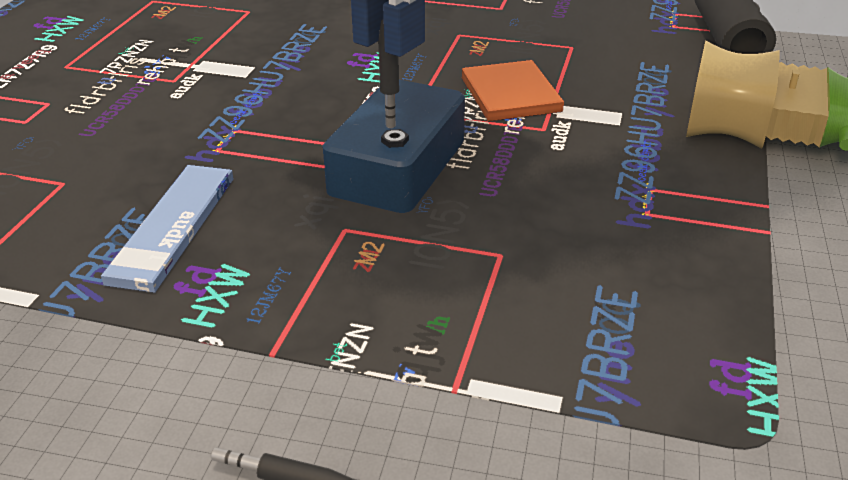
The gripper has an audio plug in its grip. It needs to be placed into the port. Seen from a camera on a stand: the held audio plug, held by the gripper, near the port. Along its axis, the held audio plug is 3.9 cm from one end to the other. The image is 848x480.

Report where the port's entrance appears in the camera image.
x=394, y=135
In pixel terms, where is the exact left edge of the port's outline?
x=389, y=135
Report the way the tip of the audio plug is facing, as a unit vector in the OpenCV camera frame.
[0.01, 0.80, 0.60]
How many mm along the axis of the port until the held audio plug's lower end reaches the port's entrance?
7.8 mm
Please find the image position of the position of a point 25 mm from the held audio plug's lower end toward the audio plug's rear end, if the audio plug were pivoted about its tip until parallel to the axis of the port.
x=388, y=60
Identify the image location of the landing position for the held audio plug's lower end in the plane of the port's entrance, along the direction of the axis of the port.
x=391, y=146
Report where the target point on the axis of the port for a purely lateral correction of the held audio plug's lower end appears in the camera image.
x=394, y=116
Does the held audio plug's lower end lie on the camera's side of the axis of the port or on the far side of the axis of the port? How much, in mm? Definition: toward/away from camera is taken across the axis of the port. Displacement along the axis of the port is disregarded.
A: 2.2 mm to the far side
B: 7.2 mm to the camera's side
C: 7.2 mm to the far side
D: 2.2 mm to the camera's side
B
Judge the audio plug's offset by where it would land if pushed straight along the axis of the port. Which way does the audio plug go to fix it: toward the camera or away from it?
Away from the camera, 7.2 mm.
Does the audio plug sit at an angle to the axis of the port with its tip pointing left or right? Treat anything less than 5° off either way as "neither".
neither
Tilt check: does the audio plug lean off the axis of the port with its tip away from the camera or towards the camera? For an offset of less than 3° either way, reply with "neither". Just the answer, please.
neither
